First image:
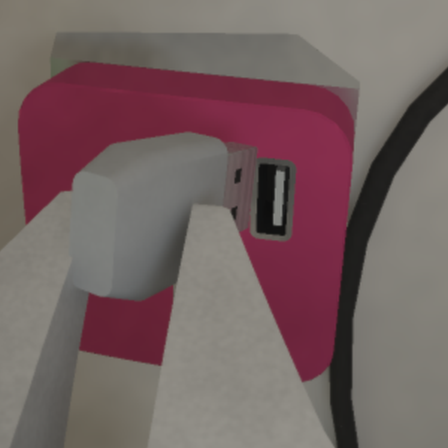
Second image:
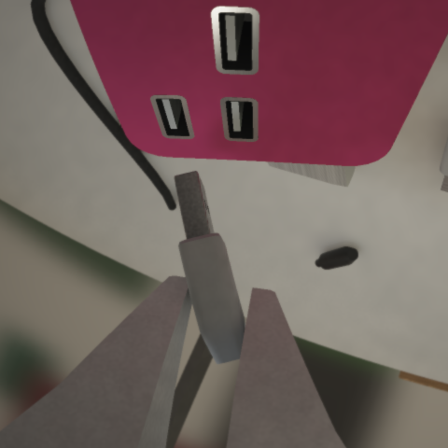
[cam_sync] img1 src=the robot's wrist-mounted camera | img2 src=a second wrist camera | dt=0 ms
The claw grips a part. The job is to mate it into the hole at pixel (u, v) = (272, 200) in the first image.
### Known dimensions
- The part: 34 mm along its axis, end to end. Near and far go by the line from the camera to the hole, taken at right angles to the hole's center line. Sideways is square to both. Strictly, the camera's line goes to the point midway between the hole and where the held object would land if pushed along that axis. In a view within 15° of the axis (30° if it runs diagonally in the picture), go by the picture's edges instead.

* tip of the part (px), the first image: [239, 185]
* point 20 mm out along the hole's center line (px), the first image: [253, 263]
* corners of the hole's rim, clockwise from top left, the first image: [258, 162], [290, 166], [285, 236], [255, 232]
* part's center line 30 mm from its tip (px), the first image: [113, 227]
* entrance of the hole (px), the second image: [173, 118]
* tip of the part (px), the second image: [189, 181]
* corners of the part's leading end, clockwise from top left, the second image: [173, 175], [197, 169], [204, 186], [183, 191]
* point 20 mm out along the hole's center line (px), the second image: [155, 215]
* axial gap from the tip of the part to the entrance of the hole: 10 mm
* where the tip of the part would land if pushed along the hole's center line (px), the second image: [196, 137]
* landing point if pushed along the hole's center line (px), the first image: [250, 159]
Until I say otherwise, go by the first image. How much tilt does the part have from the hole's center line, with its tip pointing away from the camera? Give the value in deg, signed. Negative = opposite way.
+8
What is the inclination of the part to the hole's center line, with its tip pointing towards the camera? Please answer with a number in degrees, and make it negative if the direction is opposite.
-8
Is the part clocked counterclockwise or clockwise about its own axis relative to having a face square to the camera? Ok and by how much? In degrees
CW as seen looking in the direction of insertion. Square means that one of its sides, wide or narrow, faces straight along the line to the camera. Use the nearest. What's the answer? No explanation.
clockwise, 29 deg
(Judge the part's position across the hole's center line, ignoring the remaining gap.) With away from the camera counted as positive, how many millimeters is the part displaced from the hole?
-5 mm
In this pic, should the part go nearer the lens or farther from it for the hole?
Farther
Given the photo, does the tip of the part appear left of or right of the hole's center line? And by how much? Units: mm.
left, 5 mm
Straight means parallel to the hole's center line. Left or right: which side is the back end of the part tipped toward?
Left
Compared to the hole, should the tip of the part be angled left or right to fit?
Left.
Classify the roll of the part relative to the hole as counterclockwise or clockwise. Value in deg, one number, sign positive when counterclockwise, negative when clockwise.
-1
